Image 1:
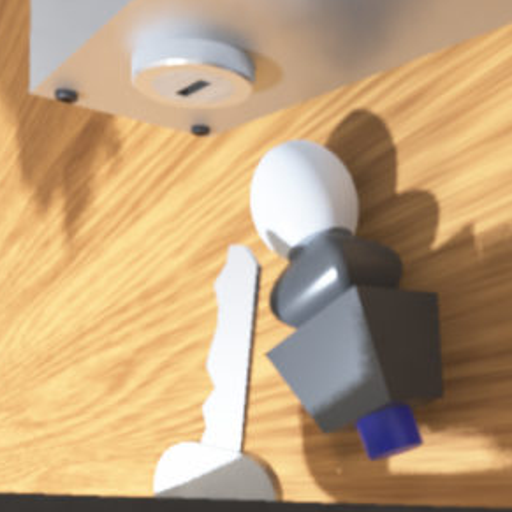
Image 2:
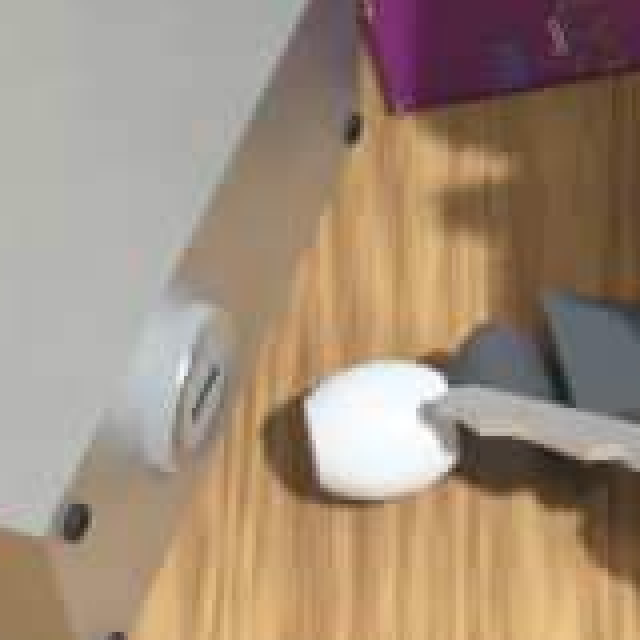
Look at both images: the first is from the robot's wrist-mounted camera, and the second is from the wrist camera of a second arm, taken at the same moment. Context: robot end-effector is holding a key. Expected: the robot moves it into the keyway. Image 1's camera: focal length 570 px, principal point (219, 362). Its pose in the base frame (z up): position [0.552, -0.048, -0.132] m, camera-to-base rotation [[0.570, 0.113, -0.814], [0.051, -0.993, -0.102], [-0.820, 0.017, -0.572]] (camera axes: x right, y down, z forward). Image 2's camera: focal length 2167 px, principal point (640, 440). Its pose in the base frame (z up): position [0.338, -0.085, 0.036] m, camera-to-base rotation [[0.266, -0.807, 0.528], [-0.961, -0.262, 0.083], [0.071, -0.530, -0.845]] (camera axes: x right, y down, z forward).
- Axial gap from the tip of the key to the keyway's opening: 26 mm
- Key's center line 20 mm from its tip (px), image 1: (228, 368)
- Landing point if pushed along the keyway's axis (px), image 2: (237, 346)
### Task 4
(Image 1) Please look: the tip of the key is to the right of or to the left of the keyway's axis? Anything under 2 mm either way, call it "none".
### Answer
Right
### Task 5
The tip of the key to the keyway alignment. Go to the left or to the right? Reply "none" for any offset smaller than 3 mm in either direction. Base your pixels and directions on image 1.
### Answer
Left
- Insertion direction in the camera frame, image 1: [0.05, -0.99, -0.10]
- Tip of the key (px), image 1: (239, 246)
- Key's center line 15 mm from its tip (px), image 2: (556, 430)
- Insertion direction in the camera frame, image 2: [-0.96, -0.26, 0.08]
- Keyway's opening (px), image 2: (204, 392)
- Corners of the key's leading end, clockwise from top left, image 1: (230, 245), (242, 245), (248, 247), (236, 247)
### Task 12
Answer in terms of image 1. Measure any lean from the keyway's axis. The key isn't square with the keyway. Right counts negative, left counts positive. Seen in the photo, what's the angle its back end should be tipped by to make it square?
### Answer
-2°
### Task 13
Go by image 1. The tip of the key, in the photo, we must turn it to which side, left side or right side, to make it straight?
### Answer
left
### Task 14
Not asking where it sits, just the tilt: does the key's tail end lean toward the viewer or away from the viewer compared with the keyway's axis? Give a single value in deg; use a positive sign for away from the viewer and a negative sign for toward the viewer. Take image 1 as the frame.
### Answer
-2
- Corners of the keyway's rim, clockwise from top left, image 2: (216, 359), (217, 371), (192, 425), (190, 414)
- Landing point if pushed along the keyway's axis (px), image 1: (248, 77)
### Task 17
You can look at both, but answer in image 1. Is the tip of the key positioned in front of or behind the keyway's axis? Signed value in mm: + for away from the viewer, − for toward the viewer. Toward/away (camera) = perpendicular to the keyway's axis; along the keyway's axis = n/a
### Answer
-6
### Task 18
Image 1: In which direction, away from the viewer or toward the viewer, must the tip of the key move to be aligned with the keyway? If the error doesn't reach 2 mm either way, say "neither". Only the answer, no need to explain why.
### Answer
Away
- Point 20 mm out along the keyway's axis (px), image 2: (363, 436)
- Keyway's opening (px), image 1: (193, 88)
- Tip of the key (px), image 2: (439, 401)
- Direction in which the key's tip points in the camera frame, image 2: [-0.96, -0.23, 0.12]
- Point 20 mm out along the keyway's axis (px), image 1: (187, 210)
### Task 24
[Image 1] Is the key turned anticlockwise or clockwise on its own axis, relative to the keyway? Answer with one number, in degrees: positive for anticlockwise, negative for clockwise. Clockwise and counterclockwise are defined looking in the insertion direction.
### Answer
-25
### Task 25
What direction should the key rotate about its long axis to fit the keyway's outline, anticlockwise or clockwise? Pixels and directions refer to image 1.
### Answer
Anticlockwise
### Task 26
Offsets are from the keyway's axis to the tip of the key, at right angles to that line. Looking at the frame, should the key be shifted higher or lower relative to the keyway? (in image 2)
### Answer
Lower
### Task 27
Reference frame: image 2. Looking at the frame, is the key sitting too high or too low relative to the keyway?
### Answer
Too high
